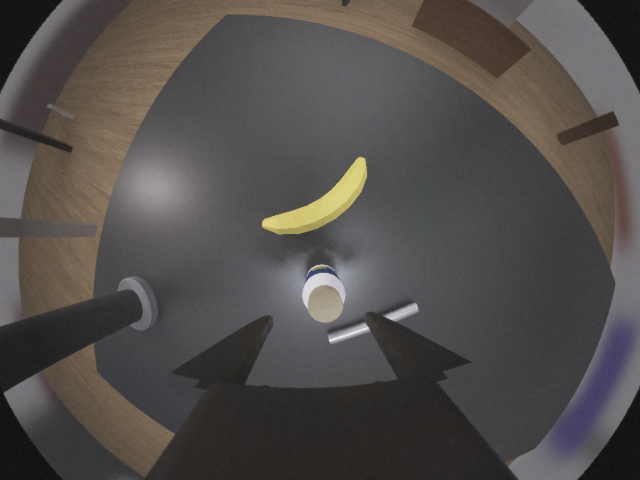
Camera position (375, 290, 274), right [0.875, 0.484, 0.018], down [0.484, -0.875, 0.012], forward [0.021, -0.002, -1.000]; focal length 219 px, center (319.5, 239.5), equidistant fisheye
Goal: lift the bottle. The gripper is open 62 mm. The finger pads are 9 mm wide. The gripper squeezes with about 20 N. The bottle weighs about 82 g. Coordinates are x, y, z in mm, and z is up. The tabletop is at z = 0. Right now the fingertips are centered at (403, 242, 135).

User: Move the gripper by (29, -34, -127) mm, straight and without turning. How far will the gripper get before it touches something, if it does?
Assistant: All the way

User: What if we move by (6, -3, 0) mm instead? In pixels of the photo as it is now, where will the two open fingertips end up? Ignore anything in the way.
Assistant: (279, 328) and (369, 325)

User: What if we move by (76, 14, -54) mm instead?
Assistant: (362, 322) and (421, 315)

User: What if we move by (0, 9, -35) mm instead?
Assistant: (285, 296) and (361, 294)

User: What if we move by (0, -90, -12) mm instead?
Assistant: (234, 391) and (303, 396)
